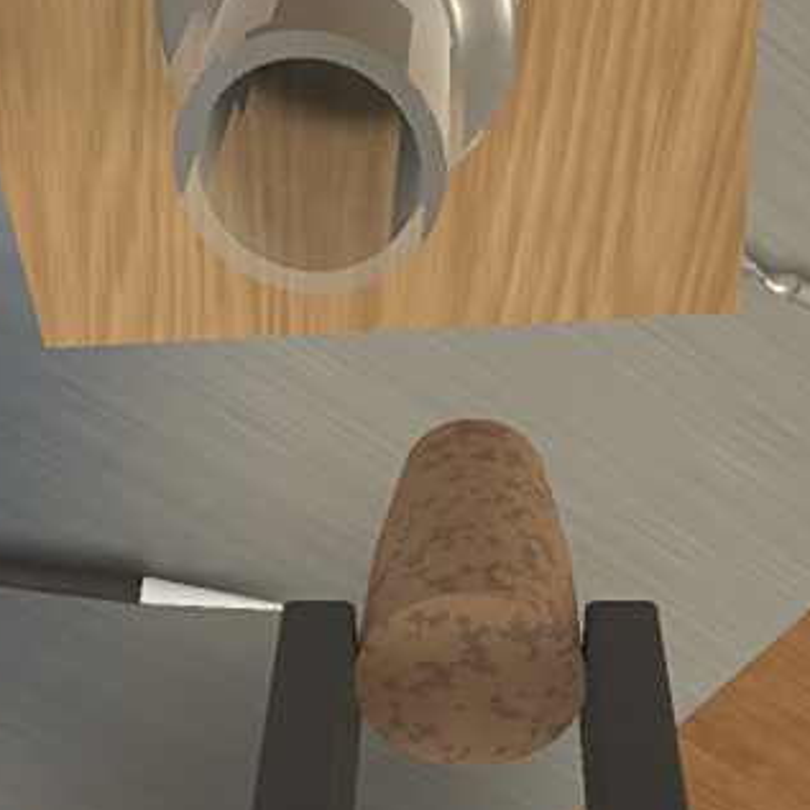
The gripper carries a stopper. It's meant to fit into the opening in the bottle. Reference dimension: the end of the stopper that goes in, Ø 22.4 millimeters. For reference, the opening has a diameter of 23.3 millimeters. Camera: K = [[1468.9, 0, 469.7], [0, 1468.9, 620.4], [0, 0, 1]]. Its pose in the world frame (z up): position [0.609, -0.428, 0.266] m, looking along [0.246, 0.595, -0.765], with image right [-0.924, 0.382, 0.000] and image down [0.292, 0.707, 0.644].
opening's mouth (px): (310, 169)
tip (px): (473, 479)
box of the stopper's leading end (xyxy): [403, 418, 544, 536]
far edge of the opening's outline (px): (307, 271)
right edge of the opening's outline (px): (421, 180)
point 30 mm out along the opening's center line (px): (281, 307)
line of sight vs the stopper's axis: 34.2 degrees
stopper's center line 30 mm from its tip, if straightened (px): (474, 640)
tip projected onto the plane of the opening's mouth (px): (473, 477)

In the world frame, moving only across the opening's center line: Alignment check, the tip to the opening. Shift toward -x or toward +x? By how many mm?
+x, 1.0 mm

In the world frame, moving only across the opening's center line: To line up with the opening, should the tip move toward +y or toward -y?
-y

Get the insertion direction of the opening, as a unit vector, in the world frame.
[0.00, 0.00, -1.00]

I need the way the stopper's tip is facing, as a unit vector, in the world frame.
[-0.01, 0.01, -1.00]

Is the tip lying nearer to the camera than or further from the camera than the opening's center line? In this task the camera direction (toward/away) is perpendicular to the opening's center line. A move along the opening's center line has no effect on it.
further

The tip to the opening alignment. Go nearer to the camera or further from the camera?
nearer

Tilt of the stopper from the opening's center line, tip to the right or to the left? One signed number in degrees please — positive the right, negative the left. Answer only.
0.8
